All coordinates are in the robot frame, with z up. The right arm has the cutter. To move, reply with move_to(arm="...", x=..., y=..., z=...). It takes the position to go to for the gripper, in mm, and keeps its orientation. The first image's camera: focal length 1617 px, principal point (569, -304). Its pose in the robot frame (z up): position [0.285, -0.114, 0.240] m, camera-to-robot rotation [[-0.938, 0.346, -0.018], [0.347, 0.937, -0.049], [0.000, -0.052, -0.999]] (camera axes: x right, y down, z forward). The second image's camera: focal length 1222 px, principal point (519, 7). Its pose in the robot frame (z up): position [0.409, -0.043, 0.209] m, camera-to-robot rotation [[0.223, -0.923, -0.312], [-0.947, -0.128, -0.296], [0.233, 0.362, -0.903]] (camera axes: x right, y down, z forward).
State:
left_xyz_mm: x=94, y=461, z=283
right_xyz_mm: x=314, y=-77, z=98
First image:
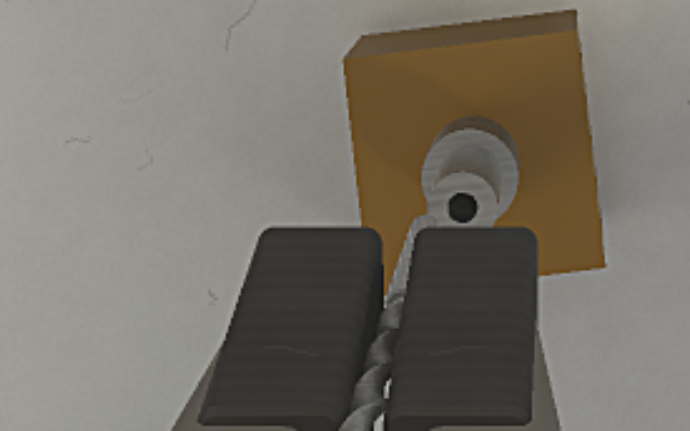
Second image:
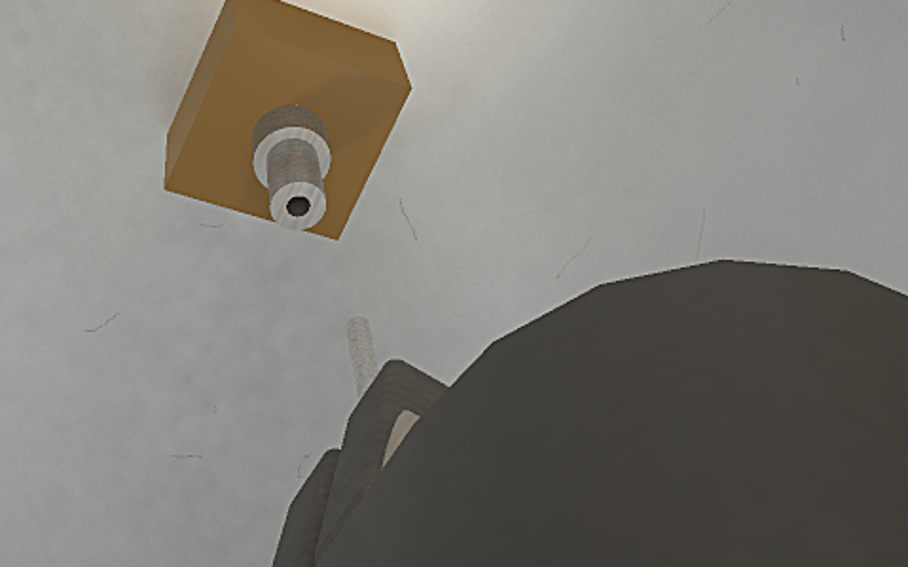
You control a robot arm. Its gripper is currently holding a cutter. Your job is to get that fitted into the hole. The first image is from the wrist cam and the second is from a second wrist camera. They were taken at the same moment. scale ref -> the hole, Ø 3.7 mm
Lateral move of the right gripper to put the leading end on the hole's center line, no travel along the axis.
move_to(arm="right", x=314, y=-71, z=98)
